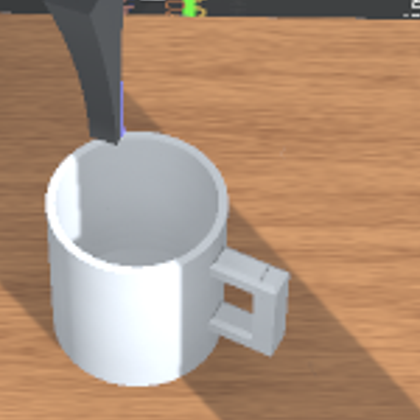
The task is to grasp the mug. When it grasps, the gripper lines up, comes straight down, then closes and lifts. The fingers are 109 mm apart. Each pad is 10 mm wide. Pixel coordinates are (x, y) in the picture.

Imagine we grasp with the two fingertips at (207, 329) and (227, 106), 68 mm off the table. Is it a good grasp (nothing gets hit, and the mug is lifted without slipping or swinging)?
No.
